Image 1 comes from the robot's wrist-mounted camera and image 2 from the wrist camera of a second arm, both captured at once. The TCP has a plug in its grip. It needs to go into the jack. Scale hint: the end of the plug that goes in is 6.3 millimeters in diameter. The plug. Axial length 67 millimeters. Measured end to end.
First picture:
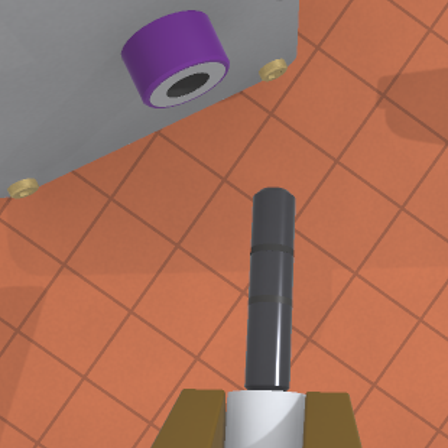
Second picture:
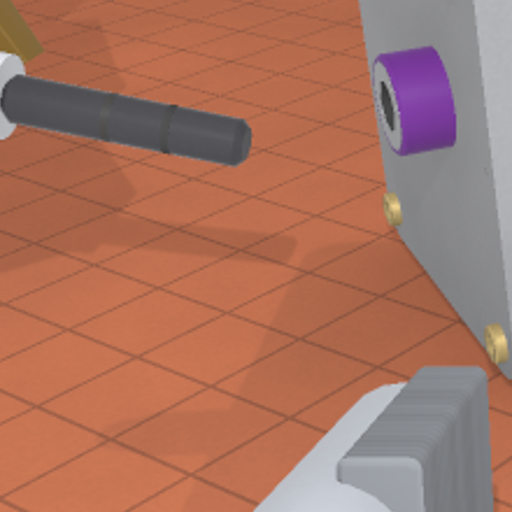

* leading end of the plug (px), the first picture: (274, 192)
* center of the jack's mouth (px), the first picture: (187, 85)
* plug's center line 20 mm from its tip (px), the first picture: (269, 324)
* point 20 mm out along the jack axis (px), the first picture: (246, 207)
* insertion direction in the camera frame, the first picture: [-0.43, -0.90, -0.03]
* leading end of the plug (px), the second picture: (246, 144)
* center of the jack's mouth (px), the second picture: (387, 106)
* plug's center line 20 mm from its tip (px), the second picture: (88, 113)
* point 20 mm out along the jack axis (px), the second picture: (237, 133)
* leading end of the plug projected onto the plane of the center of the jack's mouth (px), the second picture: (397, 117)
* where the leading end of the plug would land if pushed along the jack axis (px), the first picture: (216, 71)
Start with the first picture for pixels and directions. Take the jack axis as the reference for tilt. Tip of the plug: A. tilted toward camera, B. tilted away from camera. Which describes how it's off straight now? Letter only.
B
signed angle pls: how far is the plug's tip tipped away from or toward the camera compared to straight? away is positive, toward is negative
+16°
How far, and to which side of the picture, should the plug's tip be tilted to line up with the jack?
26° to the left
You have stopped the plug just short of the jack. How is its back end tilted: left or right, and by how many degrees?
Left, 26°
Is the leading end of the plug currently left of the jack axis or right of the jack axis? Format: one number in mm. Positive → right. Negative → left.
4.7
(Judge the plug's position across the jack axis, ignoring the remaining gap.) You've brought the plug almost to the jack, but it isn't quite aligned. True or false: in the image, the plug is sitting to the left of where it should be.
False
